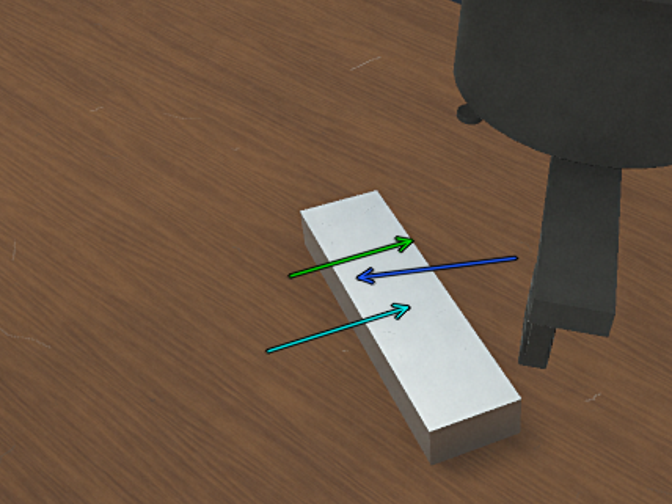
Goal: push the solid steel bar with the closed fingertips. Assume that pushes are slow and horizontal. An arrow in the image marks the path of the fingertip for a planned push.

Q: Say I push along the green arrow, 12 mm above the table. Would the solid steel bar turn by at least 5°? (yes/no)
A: yes

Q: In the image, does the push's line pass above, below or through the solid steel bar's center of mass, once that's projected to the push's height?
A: Above it

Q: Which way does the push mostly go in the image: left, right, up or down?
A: right

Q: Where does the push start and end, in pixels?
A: From (290, 276) to (410, 240)
